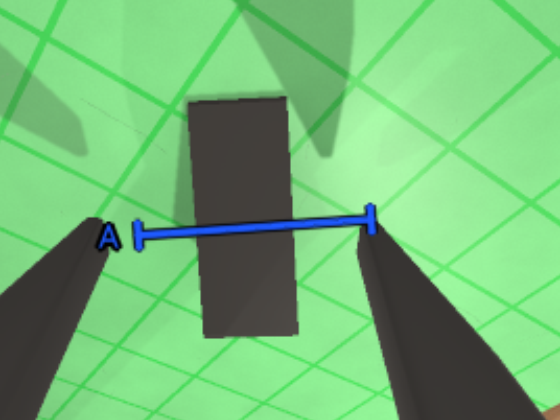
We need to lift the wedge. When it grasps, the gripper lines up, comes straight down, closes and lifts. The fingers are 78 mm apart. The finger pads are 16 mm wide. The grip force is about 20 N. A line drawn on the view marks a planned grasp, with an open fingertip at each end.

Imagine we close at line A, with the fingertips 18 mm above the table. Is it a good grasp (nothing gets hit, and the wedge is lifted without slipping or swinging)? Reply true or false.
true
